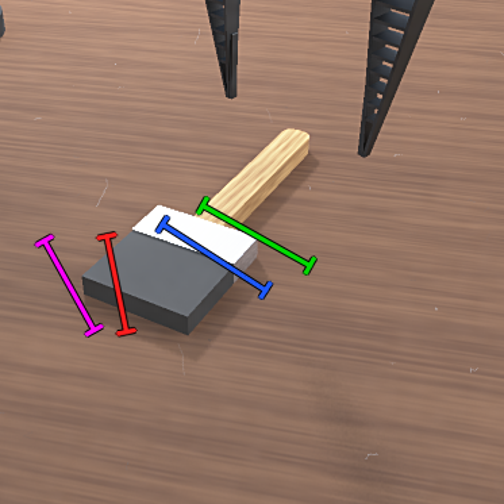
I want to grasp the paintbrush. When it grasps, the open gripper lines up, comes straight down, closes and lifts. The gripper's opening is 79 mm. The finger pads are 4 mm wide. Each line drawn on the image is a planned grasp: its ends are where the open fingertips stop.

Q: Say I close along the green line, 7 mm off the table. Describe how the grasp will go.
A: It's held firmly, and lifts cleanly.
